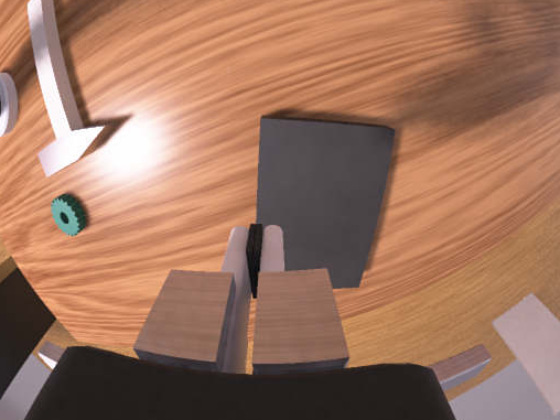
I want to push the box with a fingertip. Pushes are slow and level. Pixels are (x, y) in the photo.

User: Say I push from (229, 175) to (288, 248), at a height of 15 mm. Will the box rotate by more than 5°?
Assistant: Yes
